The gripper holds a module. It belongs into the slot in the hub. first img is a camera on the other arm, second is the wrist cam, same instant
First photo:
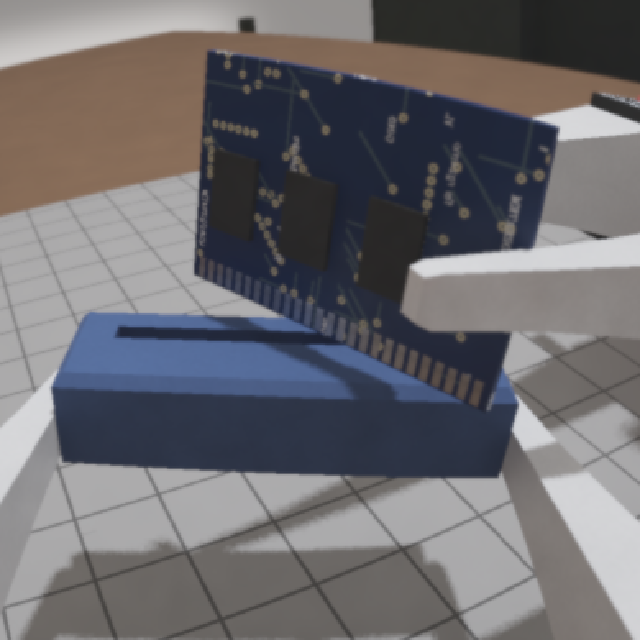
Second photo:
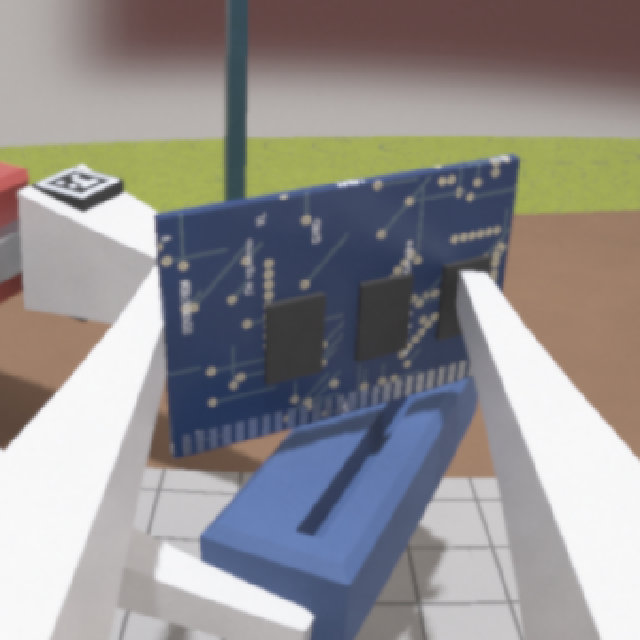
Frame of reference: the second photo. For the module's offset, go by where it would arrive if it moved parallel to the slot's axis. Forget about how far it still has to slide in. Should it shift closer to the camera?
No

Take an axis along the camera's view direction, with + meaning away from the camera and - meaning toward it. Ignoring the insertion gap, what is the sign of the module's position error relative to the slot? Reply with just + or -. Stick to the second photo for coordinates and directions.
-

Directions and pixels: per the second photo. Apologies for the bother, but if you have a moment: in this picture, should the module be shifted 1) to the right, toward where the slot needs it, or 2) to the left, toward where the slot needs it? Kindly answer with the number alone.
1

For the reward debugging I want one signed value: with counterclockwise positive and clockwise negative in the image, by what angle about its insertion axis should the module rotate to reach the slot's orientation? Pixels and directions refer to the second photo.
40°

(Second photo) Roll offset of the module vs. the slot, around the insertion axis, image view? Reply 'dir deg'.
cw 40

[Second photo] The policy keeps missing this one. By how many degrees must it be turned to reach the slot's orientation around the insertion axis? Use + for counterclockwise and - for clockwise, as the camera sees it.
40°

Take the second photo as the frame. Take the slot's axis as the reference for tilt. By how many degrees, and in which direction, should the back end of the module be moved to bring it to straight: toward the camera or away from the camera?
5°, away from the camera

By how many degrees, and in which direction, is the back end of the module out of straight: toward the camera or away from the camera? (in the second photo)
5°, toward the camera

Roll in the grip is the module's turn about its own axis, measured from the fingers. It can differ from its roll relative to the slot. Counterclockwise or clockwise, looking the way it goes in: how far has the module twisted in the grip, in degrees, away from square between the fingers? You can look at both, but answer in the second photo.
counterclockwise, 26 degrees

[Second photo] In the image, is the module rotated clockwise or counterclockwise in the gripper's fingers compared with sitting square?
counterclockwise

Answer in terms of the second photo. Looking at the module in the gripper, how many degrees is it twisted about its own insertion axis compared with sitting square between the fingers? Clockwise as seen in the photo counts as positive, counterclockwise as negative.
-26°
